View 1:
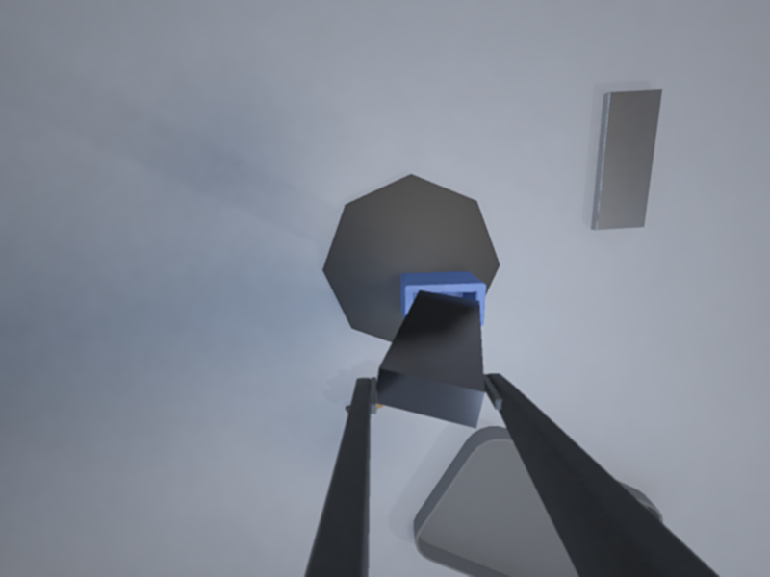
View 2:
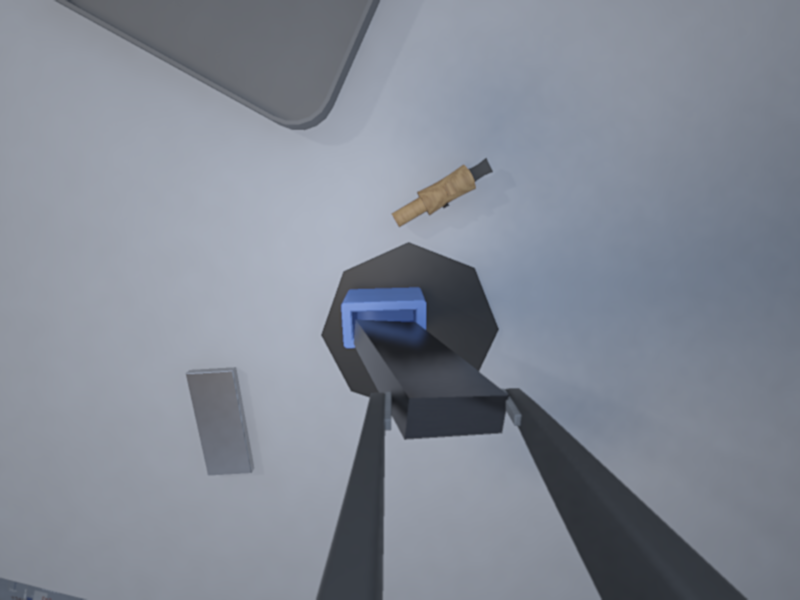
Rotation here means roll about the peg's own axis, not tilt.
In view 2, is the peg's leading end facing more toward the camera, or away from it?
Away

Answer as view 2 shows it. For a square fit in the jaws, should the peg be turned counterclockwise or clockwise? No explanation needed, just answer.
Counterclockwise

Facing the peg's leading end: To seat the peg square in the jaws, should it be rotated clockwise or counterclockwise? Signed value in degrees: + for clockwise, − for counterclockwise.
8
